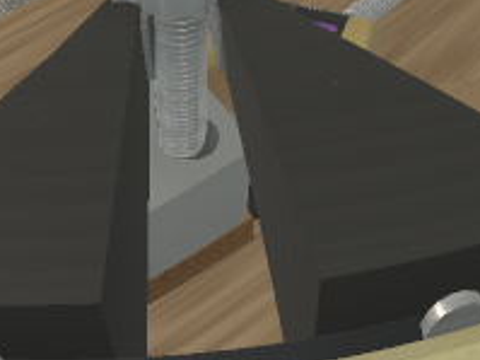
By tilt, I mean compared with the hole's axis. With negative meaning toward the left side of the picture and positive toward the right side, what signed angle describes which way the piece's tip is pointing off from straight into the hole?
-2.7°
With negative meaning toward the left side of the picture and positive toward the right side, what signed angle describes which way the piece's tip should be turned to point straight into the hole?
+2.7°
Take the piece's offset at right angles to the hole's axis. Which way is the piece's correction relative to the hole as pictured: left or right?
Right
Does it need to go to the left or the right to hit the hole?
right
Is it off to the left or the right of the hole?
left
